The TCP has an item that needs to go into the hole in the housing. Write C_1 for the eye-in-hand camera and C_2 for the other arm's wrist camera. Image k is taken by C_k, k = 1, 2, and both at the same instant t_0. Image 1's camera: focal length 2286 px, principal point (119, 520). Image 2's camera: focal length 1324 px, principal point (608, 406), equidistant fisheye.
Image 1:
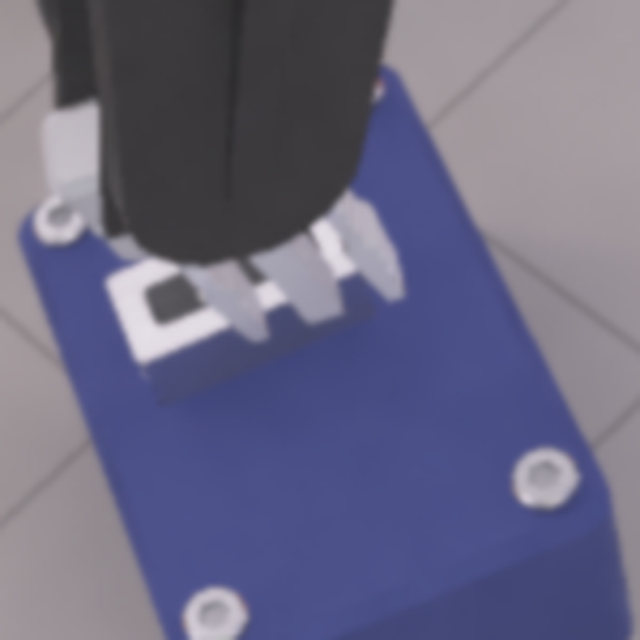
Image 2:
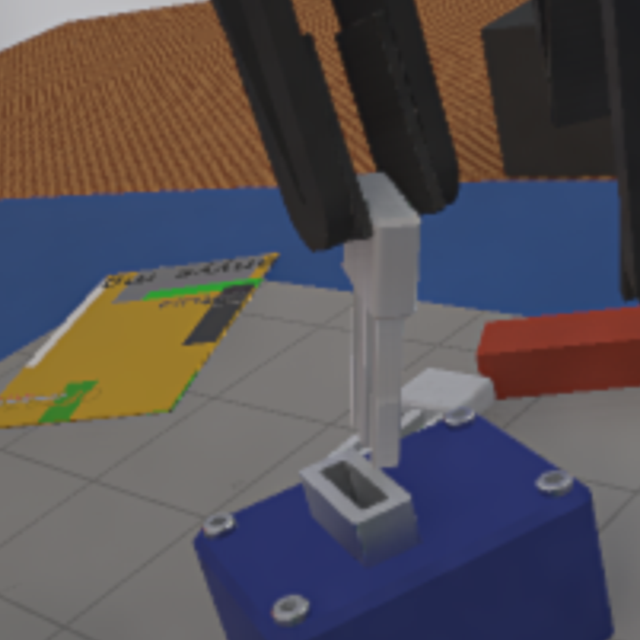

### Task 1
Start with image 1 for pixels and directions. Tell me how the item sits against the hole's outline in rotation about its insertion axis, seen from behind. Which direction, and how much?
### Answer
Clockwise, 11 degrees

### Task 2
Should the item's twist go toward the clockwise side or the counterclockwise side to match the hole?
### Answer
counterclockwise

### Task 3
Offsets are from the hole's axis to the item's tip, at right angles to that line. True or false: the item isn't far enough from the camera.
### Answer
True

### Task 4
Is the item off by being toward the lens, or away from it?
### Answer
Toward the lens, 7.6 mm.

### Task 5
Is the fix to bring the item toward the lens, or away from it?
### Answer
Away from the lens, 7.6 mm.

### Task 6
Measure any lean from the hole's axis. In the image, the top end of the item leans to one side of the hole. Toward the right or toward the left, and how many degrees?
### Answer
Toward the left, 9°

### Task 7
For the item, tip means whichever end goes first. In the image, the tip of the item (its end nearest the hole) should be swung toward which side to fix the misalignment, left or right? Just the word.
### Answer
left

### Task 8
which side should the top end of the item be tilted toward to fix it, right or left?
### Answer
right

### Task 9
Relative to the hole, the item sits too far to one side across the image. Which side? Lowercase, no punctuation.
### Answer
right

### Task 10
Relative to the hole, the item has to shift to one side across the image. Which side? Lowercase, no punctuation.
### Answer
left

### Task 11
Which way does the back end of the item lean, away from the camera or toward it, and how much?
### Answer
Toward the camera, 11 degrees.

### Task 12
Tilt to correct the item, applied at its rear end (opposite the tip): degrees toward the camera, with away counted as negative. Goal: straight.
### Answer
-11°

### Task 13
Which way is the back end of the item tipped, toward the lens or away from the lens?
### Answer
Toward the lens

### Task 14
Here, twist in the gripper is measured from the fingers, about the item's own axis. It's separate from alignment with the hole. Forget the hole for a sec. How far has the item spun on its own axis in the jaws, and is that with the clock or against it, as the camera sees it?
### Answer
12 degrees with the clock
